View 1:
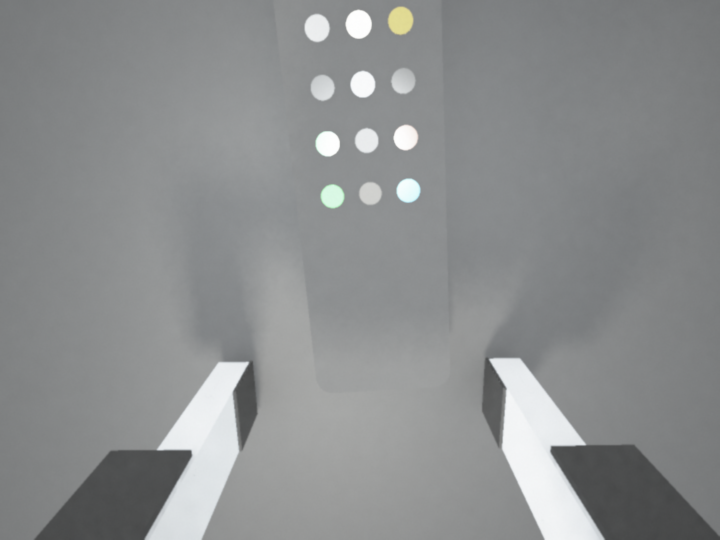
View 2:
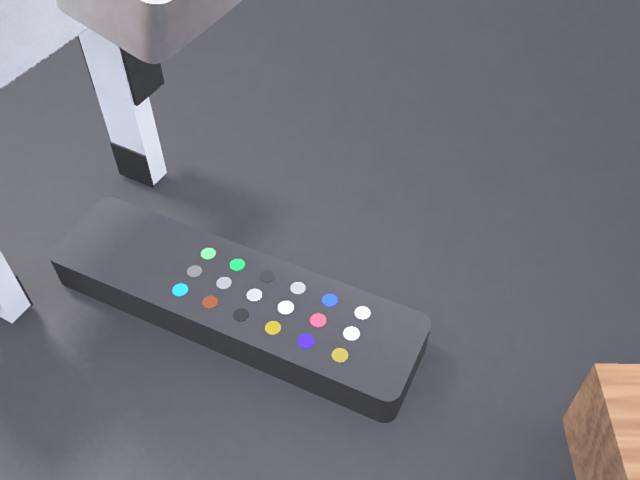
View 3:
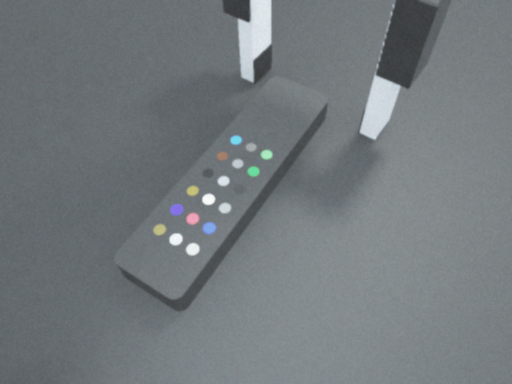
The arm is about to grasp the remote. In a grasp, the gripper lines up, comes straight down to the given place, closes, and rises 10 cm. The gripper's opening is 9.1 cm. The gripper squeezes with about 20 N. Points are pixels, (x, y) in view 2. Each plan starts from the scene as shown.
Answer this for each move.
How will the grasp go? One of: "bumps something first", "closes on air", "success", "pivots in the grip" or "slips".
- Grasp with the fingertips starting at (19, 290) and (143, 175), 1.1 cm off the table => success
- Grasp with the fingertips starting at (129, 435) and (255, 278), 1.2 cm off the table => bumps something first
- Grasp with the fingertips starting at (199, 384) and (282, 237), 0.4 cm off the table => success
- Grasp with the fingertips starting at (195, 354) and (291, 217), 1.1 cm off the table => success
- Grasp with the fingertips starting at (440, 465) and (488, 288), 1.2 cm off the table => closes on air
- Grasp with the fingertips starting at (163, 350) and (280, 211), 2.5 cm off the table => closes on air
